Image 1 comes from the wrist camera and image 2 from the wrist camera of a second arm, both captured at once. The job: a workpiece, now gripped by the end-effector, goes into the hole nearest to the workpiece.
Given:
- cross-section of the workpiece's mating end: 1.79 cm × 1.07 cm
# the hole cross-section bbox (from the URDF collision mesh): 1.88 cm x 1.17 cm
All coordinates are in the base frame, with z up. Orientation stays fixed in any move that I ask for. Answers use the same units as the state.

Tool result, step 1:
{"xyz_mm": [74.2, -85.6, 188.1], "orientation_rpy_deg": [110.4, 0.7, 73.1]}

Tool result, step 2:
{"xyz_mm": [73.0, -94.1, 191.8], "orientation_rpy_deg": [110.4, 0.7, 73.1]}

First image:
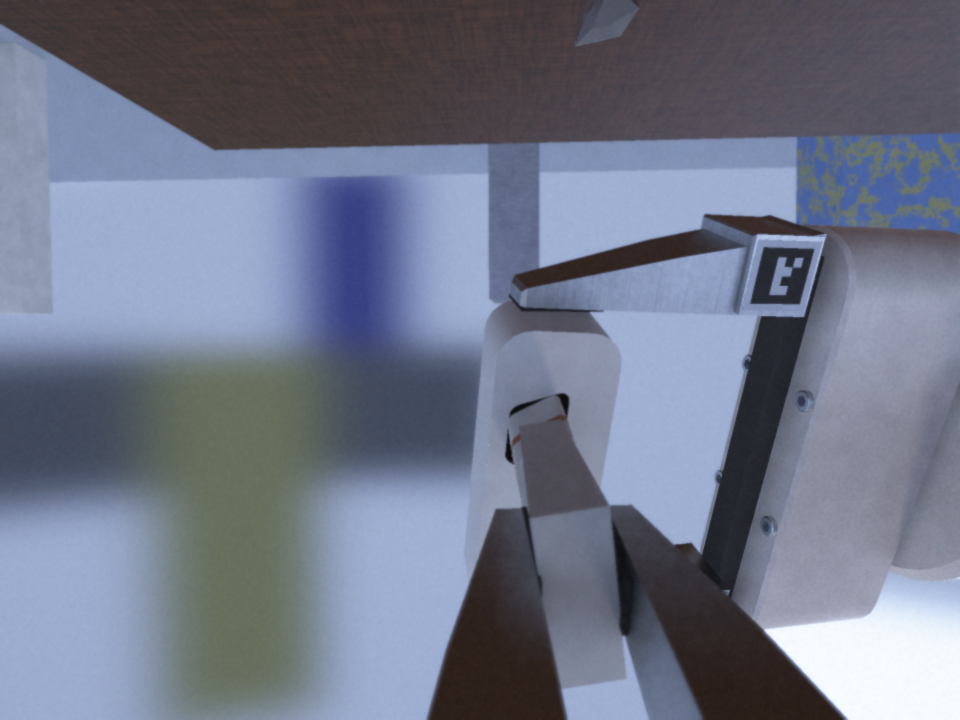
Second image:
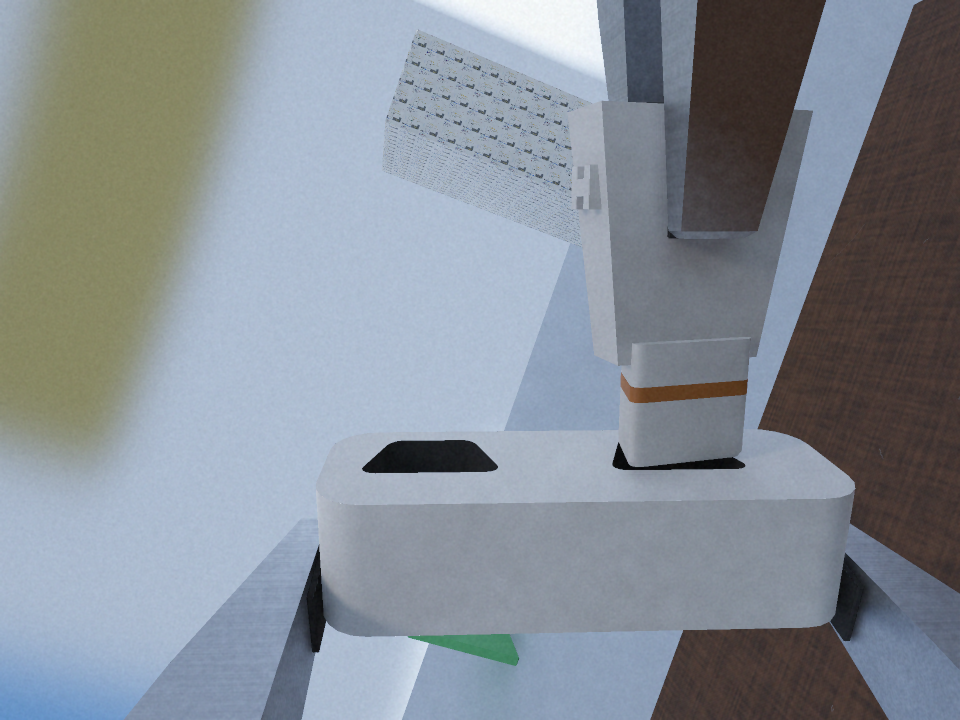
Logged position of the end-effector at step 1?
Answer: [74.2, -85.6, 188.1]
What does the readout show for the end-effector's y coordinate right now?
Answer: -94.1
